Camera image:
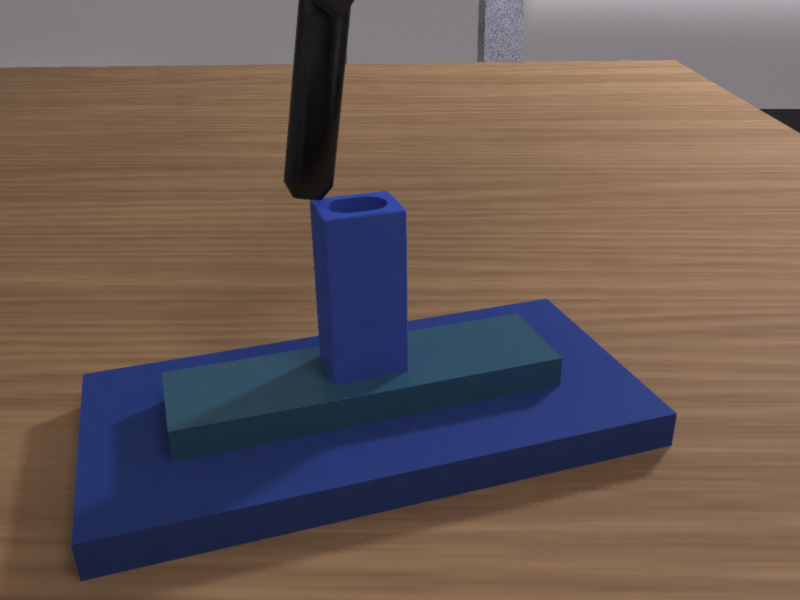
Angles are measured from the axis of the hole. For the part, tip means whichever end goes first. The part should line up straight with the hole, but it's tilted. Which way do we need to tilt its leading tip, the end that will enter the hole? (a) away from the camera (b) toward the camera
a
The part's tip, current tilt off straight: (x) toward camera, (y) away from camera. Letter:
x
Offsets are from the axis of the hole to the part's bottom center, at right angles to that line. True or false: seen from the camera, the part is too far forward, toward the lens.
True
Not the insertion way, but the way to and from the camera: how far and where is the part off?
3.0 mm too close to the camera
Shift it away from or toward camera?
Away
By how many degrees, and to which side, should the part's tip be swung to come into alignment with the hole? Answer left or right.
9 degrees, right
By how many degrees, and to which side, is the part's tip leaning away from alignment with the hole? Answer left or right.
9 degrees, left
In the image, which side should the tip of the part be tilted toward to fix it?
Right
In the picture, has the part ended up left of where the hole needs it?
Yes
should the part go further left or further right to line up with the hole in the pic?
further right
